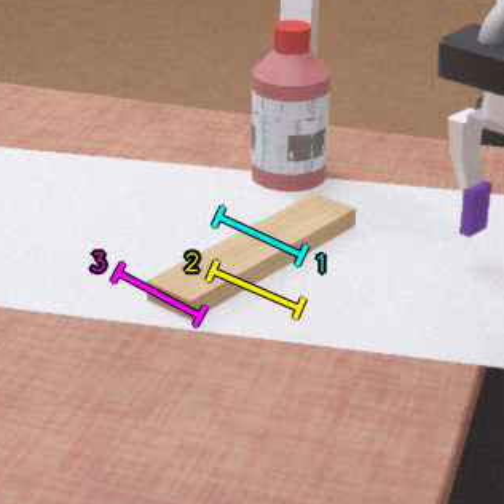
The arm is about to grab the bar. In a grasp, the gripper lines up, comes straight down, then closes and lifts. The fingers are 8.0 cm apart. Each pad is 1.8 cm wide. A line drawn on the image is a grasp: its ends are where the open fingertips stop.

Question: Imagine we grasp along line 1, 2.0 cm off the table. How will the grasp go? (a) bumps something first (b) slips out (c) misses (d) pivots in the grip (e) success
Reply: c
